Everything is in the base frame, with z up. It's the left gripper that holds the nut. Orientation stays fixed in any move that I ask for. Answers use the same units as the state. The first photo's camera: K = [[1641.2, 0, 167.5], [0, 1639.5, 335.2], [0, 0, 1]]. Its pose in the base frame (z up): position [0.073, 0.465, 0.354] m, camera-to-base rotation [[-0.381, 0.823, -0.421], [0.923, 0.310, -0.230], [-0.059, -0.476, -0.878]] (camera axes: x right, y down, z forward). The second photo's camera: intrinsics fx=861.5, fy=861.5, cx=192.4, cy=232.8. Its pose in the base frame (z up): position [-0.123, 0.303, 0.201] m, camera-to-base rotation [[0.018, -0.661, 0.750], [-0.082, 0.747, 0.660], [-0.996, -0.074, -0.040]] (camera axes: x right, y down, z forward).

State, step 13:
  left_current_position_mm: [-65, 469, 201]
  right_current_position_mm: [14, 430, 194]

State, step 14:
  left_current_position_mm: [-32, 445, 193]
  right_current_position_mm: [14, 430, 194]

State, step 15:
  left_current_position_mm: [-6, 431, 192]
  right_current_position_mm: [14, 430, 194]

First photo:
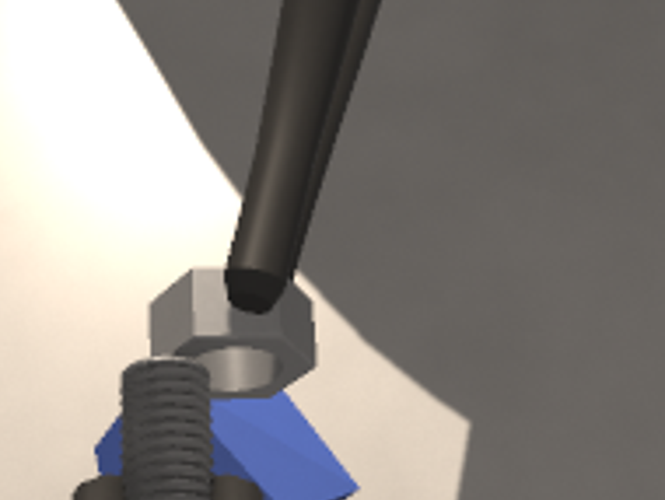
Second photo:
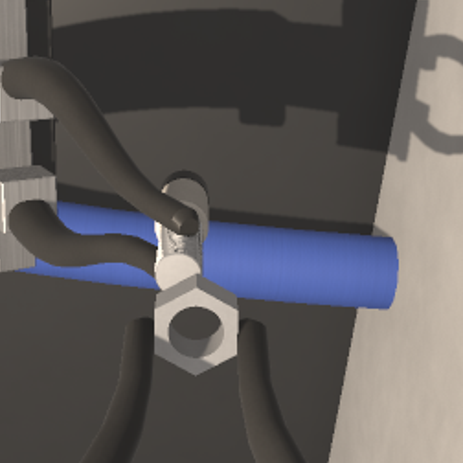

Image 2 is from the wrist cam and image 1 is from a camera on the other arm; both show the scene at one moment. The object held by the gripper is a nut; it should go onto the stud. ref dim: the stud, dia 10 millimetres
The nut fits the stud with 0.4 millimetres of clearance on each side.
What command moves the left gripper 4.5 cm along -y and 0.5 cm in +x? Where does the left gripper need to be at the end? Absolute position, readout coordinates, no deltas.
[-1, 386, 192]
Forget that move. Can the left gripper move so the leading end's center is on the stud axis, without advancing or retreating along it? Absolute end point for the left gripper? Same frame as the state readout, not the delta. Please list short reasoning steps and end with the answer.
Now at [-6, 431, 192]
Move by [3, -7, 4]
x: -6 + 3 = -3
y: 431 - 7 = 424
z: 192 + 4 = 196
Answer: [-3, 424, 196]
